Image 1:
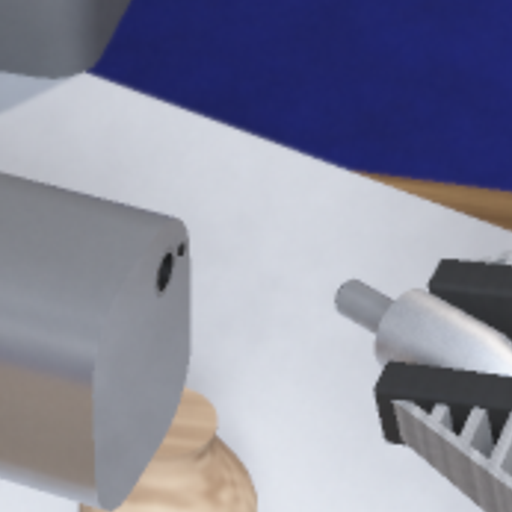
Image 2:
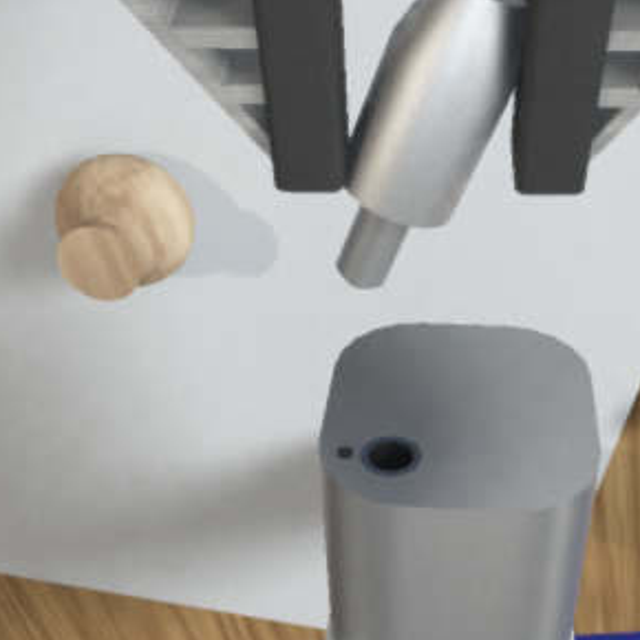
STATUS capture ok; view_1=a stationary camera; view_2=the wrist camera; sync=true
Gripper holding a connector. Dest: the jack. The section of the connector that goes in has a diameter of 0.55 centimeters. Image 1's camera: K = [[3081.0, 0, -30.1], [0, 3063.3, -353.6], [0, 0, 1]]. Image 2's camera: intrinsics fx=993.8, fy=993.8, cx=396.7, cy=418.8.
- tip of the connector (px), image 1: (344, 294)
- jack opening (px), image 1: (164, 271)
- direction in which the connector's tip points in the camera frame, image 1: [-0.67, -0.29, 0.69]
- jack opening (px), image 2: (391, 456)
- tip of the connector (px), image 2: (357, 277)
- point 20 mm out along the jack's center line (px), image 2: (389, 319)
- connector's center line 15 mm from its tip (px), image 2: (411, 155)
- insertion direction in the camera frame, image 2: [0.00, 0.78, 0.63]
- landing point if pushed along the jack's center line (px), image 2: (363, 464)
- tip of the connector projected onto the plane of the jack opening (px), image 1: (173, 249)

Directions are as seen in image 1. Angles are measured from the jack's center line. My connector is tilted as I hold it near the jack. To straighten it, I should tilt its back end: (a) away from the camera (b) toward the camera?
a

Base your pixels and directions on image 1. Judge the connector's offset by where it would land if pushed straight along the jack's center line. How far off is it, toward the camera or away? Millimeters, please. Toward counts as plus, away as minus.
-1.2 mm

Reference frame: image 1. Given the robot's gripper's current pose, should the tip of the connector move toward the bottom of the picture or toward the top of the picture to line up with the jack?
down

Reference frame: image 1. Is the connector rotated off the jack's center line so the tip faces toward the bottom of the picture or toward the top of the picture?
up

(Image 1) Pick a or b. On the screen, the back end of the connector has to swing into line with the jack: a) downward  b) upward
b

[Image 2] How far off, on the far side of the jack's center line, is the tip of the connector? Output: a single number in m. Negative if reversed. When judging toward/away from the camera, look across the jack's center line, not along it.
-0.0015

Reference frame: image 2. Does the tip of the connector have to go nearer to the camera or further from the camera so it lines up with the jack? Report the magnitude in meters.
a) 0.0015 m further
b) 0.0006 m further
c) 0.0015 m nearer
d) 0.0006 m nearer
a

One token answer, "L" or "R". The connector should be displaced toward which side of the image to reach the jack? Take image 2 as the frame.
R

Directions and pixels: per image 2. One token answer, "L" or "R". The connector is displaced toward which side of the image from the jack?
L
